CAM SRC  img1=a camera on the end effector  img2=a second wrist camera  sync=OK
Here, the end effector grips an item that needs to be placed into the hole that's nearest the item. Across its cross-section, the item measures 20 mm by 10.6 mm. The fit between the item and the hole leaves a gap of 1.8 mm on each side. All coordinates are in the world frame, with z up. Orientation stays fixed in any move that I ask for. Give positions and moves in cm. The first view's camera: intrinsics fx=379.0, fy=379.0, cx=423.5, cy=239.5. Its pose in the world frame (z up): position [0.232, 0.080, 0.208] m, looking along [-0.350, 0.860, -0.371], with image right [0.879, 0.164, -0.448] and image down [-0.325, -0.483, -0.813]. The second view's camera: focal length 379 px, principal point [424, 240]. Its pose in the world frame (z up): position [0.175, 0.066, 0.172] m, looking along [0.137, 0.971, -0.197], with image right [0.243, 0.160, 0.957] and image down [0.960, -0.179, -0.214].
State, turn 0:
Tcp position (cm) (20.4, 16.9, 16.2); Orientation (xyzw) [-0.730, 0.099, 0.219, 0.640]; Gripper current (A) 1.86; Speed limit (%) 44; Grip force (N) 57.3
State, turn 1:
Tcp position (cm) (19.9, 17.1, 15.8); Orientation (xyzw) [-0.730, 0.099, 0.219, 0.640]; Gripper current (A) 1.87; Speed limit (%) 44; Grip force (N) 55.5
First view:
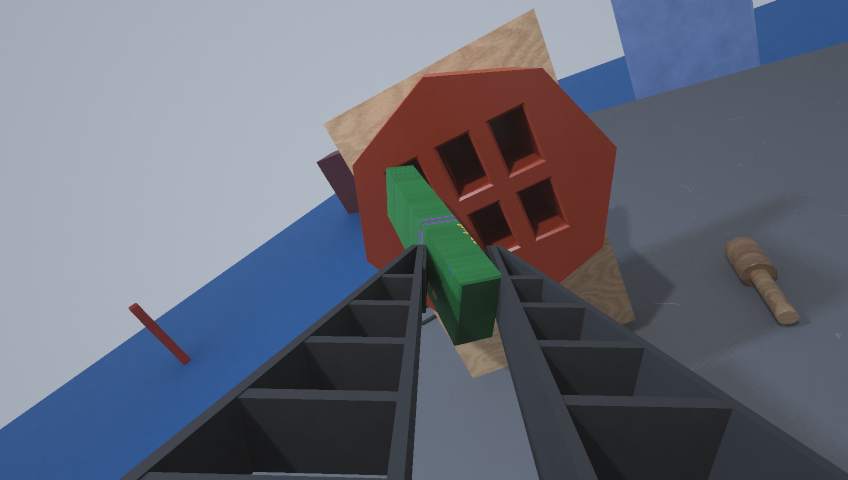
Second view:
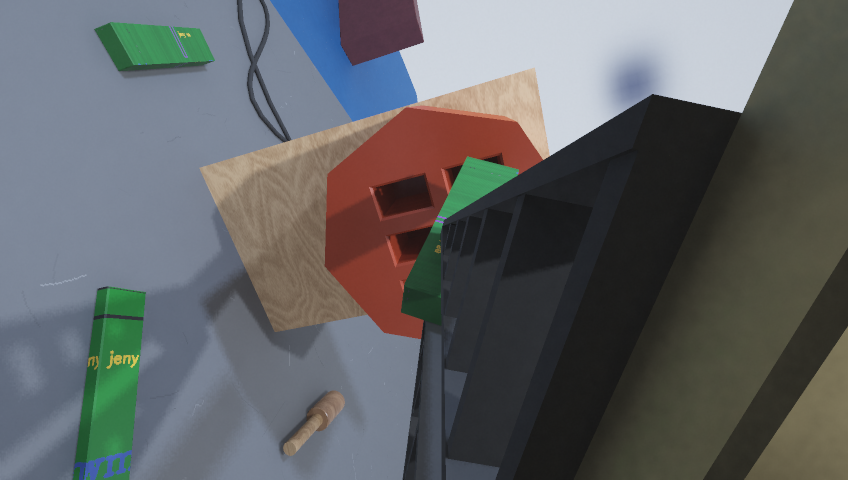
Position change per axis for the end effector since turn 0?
(-0.5, 0.2, -0.4)

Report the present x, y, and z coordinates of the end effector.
(19.9, 17.1, 15.8)

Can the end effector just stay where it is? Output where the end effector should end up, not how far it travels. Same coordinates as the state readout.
(19.9, 17.1, 15.8)
